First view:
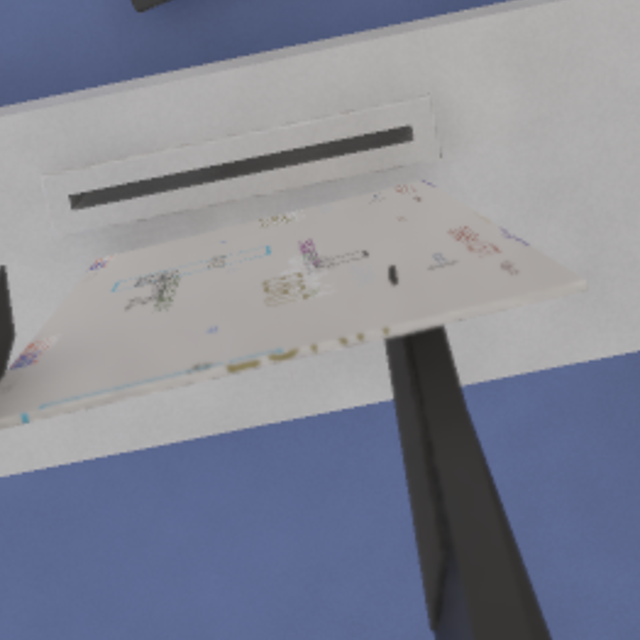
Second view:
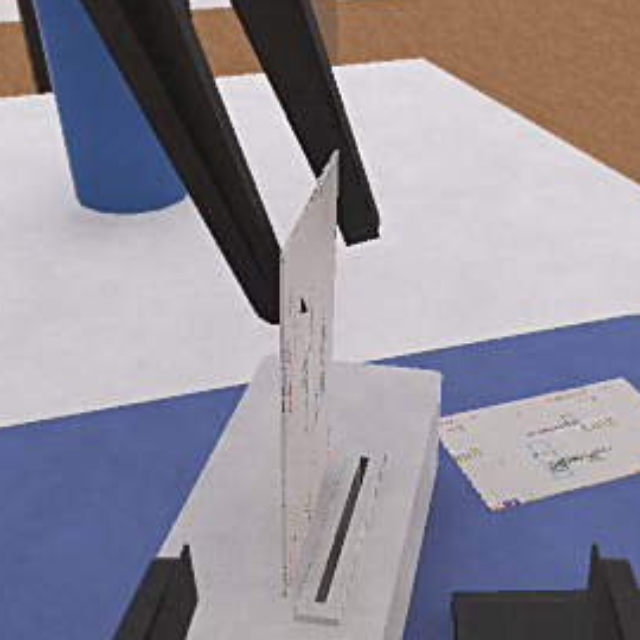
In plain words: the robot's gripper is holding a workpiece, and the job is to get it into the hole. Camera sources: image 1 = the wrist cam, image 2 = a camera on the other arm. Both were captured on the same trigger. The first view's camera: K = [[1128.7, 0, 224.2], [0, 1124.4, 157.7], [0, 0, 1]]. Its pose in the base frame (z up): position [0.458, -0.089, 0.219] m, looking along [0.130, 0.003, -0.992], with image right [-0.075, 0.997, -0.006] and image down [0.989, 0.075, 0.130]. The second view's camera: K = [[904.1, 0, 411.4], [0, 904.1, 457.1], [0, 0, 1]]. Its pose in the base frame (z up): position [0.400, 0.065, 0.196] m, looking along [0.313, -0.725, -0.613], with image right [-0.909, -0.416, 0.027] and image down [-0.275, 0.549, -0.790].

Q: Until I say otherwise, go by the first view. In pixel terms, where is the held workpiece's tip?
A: (260, 222)

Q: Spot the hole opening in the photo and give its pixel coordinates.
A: (240, 168)

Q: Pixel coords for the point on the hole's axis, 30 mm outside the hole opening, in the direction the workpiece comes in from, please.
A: (242, 199)

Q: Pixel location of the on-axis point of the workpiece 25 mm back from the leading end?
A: (262, 246)

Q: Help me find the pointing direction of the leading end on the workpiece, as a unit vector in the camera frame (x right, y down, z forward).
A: [0.02, -0.08, 1.00]

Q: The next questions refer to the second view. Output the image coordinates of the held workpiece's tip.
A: (308, 520)

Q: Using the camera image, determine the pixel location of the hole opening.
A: (344, 523)

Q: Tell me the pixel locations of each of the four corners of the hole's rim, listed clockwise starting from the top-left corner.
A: (360, 456), (369, 457), (325, 603), (314, 602)

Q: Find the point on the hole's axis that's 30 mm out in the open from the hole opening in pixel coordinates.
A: (342, 427)

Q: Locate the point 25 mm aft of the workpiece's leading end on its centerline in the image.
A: (309, 442)

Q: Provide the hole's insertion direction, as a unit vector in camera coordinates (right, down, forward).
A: [-0.03, 0.79, 0.61]

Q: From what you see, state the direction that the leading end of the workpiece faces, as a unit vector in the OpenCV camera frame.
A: [-0.08, 0.78, 0.62]

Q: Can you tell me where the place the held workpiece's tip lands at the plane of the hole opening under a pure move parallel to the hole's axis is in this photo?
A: (308, 522)

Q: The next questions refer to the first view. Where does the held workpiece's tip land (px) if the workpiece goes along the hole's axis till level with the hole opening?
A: (260, 221)

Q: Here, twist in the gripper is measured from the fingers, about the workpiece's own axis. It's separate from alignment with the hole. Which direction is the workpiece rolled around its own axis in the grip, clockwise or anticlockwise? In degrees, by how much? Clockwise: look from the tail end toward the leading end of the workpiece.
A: 14 degrees anticlockwise

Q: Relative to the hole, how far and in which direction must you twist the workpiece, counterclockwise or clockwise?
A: Twist it 2° clockwise.

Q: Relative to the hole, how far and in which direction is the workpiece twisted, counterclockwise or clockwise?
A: It's twisted 2° counterclockwise.

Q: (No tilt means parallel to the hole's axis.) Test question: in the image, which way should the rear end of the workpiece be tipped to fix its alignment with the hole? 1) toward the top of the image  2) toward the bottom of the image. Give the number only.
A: 2

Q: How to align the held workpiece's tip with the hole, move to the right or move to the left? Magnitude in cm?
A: 0.31 cm left

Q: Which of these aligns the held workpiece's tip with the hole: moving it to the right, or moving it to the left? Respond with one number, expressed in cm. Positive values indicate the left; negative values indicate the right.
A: 0.31

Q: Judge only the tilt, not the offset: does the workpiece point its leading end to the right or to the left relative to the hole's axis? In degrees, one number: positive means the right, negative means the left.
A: 1

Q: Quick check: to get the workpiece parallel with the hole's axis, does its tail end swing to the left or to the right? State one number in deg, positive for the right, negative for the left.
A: 1

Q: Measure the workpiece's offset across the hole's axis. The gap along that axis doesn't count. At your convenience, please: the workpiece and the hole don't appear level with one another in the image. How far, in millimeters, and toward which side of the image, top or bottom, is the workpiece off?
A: Toward the bottom, 8.7 mm

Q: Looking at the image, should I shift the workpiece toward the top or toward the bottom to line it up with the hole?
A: Shift it toward the top of the image.

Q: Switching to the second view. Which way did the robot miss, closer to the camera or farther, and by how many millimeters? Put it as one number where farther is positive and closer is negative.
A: +1.0 mm

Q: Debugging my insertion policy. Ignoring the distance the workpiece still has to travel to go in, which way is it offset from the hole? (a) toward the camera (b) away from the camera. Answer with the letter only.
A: b

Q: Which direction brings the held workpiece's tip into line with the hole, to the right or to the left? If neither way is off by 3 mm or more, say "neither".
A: right

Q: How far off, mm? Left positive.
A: 9.2 mm
